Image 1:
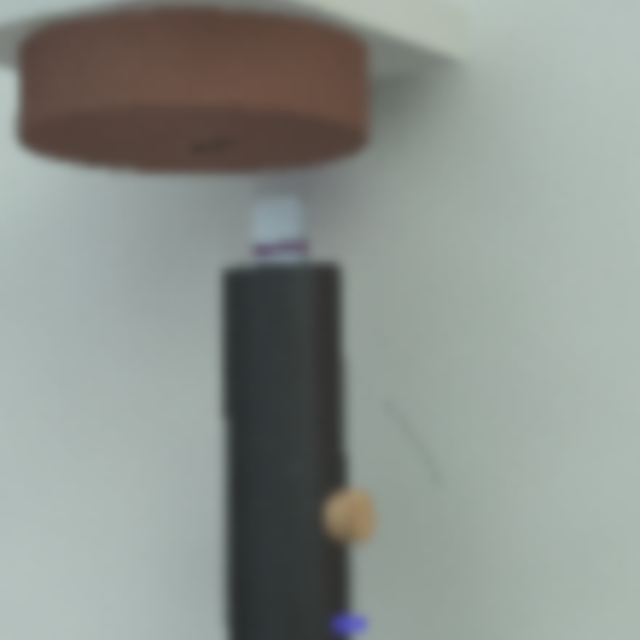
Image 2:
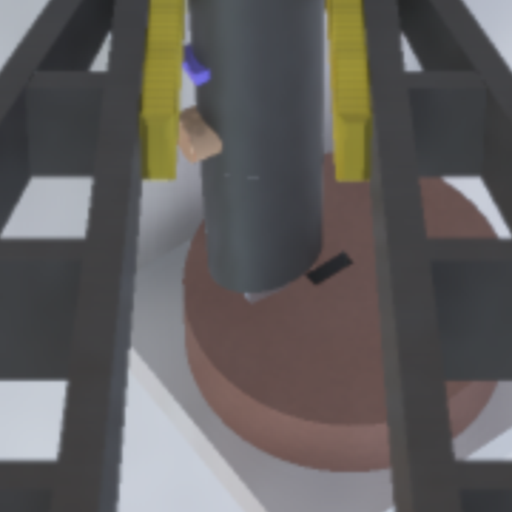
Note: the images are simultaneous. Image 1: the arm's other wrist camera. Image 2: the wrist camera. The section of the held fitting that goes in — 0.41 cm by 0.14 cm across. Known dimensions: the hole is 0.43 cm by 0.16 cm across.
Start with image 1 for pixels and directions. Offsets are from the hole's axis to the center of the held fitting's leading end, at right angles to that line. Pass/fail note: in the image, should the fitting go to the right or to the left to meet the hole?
To the left

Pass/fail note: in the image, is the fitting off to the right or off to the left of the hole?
Off to the right

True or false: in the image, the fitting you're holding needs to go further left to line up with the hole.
True

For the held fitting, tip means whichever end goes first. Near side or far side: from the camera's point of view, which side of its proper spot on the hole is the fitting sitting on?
Near side
